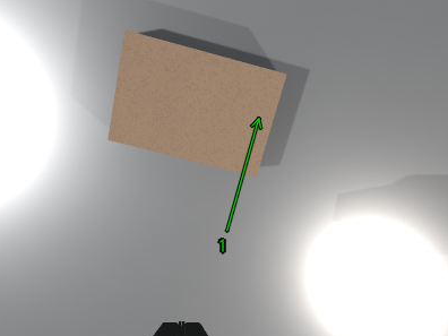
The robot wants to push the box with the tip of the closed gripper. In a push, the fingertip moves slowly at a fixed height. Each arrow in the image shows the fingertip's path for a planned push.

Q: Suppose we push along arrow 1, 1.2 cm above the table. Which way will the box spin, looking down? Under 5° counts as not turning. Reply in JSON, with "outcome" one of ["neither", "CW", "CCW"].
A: {"outcome": "CCW"}
